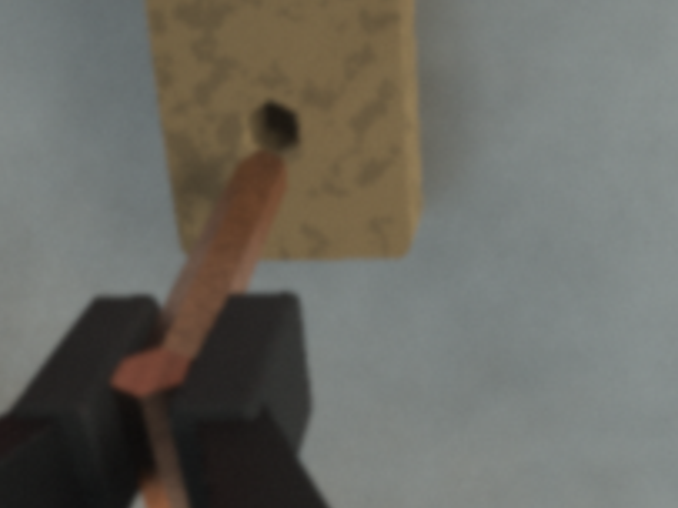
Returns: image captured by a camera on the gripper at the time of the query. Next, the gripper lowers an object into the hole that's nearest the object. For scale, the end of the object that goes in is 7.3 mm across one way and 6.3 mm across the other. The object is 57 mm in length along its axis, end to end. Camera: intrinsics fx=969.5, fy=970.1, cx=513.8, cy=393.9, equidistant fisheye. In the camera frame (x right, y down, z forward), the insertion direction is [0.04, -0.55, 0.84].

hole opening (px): (271, 129)
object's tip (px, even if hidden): (264, 172)
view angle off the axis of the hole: 24 degrees
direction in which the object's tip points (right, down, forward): [-0.05, -0.57, 0.82]
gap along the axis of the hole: 5.7 mm
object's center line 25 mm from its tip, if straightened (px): (205, 251)
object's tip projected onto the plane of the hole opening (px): (275, 158)
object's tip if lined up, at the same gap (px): (260, 142)
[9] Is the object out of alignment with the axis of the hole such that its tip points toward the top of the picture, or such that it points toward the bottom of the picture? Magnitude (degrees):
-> 2 degrees up
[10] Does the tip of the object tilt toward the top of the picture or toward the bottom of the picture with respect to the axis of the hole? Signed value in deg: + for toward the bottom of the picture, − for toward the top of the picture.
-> -2
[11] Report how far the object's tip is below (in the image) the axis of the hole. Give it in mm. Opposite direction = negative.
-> 4.2
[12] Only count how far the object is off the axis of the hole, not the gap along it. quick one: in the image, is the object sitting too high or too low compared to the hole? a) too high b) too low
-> b
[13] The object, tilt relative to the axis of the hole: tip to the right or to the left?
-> left
